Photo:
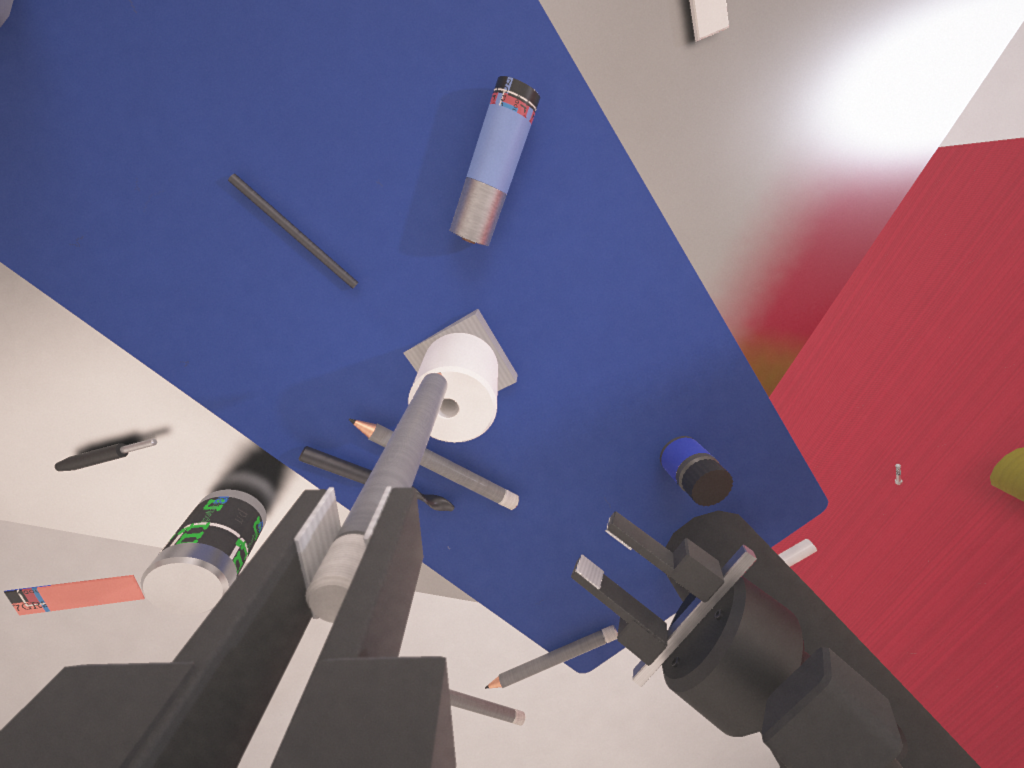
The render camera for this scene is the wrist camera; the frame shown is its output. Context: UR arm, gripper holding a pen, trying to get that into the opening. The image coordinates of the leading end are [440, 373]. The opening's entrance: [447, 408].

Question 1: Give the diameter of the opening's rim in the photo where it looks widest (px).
23 px

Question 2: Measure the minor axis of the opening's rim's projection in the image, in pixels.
19 px

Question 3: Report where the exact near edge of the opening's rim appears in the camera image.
[449, 399]

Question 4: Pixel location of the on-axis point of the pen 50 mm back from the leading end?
[418, 421]

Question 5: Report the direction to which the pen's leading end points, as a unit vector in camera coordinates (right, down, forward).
[-0.01, -0.34, 0.94]

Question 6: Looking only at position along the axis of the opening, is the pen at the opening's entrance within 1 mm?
No

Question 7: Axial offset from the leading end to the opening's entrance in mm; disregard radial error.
9 mm

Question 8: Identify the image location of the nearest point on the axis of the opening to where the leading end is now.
[445, 419]

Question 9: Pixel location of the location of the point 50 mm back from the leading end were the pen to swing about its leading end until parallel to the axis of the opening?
[420, 438]

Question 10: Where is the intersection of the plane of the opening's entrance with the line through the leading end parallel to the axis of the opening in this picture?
[442, 364]

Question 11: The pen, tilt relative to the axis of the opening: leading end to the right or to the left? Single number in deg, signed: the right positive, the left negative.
+2

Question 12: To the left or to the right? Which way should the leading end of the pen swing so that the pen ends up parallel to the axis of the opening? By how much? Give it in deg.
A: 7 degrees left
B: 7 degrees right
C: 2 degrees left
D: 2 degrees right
C

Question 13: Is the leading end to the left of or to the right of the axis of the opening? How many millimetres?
Left, 7 mm

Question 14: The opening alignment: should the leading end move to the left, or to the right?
Right

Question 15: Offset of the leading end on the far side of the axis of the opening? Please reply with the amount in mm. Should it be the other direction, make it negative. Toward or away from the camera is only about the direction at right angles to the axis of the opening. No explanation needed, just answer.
-23

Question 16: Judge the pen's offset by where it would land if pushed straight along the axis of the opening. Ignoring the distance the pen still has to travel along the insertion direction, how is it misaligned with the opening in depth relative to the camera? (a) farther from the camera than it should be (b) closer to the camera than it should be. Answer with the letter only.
b

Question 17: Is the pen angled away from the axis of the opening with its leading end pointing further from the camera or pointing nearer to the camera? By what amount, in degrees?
Further, 7 degrees

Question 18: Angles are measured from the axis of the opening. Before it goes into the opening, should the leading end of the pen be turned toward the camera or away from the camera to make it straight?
toward
